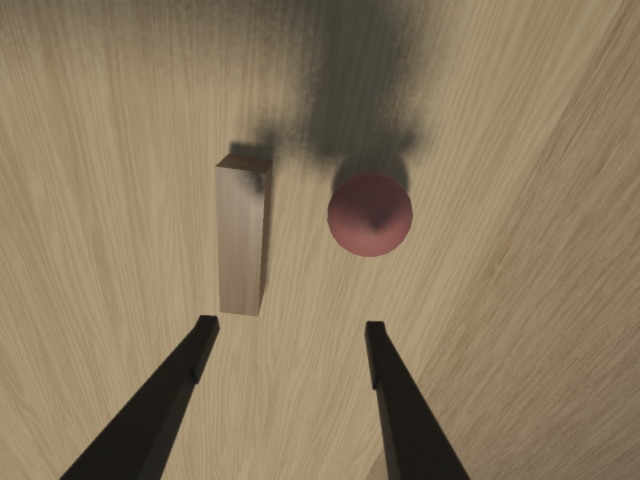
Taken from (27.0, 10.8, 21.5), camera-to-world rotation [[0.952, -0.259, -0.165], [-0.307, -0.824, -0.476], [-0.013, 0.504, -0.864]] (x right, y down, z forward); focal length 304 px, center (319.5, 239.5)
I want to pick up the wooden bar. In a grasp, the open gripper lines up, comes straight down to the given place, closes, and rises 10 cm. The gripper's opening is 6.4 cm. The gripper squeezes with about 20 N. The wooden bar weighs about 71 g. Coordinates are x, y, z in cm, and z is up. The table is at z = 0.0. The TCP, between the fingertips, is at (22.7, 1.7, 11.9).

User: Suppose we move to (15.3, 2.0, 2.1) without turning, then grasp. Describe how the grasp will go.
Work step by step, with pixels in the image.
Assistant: Open fingertips: (168, 244) and (253, 247)
Their height above the table: 2.1 cm
Way in: a finger hits the wooden bar at (252, 259).
Answer: A finger hits the wooden bar on the way in.

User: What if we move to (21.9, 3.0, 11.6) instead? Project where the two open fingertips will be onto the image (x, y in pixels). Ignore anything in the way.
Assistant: (191, 299) and (339, 304)

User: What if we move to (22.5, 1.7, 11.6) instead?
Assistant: (218, 318) and (361, 323)

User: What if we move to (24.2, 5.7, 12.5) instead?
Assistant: (199, 249) and (381, 255)

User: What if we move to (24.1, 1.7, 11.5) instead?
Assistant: (249, 309) and (394, 314)
